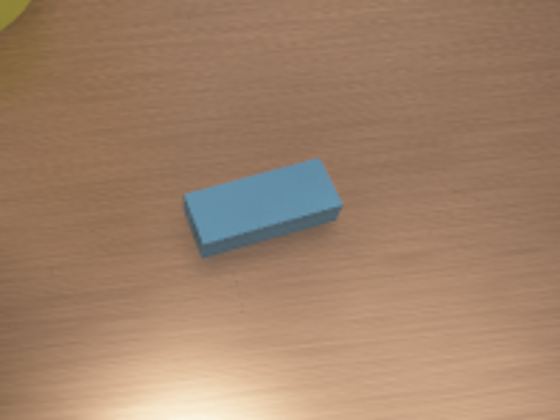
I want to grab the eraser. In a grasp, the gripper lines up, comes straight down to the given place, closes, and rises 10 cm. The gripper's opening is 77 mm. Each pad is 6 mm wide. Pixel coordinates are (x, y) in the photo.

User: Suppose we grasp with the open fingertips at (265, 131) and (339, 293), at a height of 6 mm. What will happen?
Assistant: It's held firmly, and lifts cleanly.
